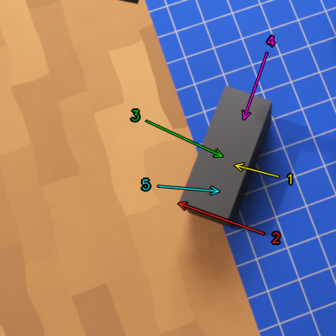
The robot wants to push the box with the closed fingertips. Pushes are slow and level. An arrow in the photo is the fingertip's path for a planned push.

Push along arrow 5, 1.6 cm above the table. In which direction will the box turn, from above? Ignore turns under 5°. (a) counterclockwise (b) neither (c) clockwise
a
